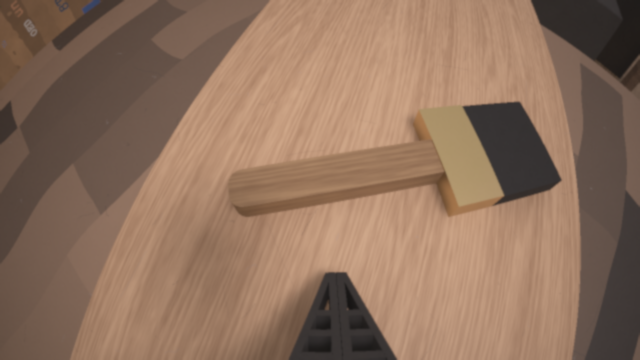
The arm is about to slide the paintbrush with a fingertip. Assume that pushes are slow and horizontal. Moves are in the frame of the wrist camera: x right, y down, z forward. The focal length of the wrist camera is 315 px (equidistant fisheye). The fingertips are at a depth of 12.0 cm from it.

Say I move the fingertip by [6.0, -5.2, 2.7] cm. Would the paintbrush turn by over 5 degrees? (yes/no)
no

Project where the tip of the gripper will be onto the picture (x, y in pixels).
[453, 154]
